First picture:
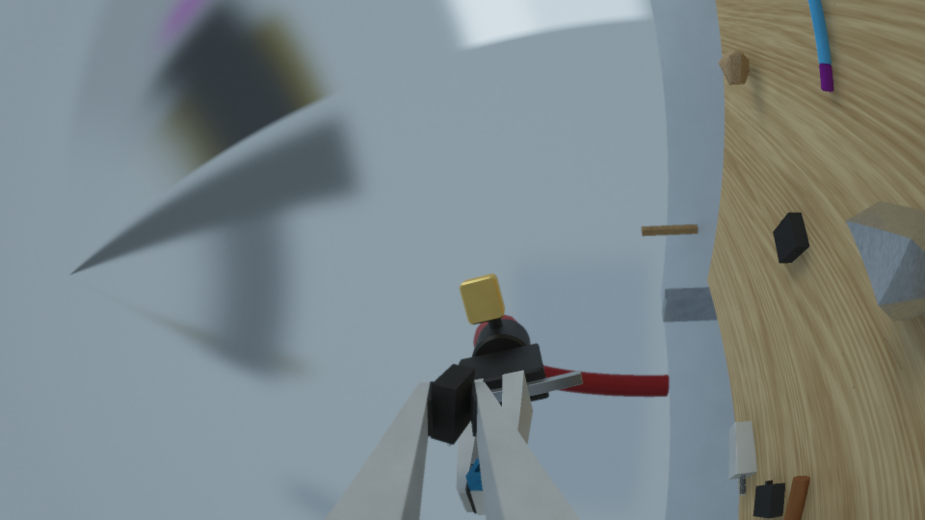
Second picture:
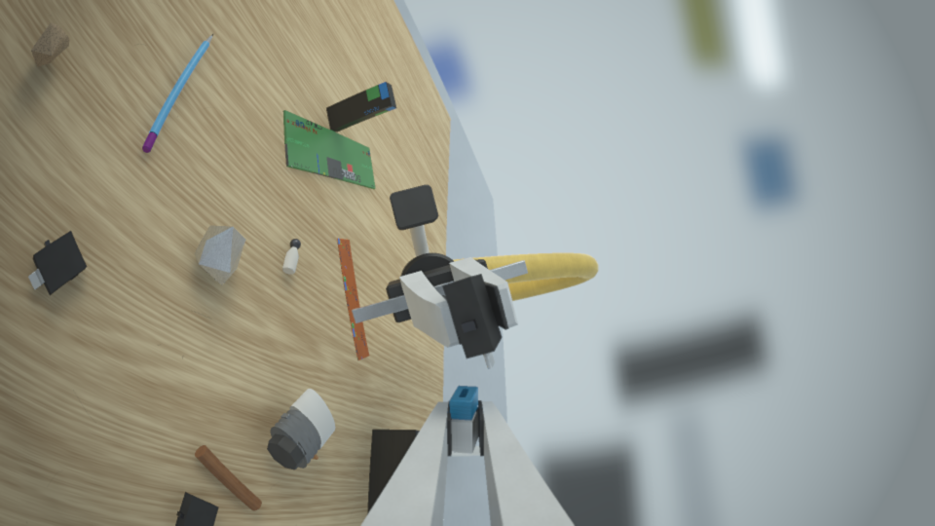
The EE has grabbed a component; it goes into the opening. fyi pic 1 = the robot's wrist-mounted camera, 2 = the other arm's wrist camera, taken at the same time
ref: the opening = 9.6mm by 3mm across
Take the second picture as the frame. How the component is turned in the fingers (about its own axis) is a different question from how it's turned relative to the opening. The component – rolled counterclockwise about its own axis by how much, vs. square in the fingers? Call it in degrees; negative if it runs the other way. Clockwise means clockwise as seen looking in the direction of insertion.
-23

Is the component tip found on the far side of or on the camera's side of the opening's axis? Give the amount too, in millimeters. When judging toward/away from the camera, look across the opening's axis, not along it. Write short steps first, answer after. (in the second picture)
The second picture: tip at (491, 365), opening at (464, 392)
The first picture: tip at (451, 441), opening at (479, 466)
Let g be the gap along the axis, d the offset away from the second picture's camera, and s the offset to the right in the second picture
s ≈ 11.5 mm
In the second picture it looks 10.7 mm out along the axis: 0.91 g + 0.42 d - 0.02 s = 10.7
In the first picture it looks 15.6 mm out along the axis: 0.84 g - 0.52 d + 0.16 s = 15.6
Solving: g = 13.9 mm, d = -4.0 mm
=> 4.0 mm to the camera's side

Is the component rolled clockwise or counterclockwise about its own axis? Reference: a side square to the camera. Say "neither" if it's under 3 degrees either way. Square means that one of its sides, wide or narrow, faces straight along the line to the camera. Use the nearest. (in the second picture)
Clockwise

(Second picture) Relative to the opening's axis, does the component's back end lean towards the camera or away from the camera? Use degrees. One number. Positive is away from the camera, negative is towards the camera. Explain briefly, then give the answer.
If it were straight, the component would be seen about 70° from end-on
It's seen about 76° from end-on
Its back end leans 76 - 70 = 6° away from the camera, so its tip points towards the camera
=> 6

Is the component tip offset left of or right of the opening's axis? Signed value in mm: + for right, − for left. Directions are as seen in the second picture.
11.5

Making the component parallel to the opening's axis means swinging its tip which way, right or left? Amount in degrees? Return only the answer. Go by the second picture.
17 degrees left

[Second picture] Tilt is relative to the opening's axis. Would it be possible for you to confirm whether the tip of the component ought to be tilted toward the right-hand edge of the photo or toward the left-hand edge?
It ought to be tilted toward the left-hand edge.
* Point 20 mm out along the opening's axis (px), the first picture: (470, 432)
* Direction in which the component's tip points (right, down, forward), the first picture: [-0.04, 0.99, 0.13]
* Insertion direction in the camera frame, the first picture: [0.23, 0.97, -0.02]
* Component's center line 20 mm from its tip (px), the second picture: (476, 319)
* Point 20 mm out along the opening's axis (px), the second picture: (463, 349)
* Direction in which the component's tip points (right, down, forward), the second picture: [0.31, 0.95, -0.05]
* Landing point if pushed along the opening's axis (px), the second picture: (491, 396)
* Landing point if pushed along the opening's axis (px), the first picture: (458, 464)
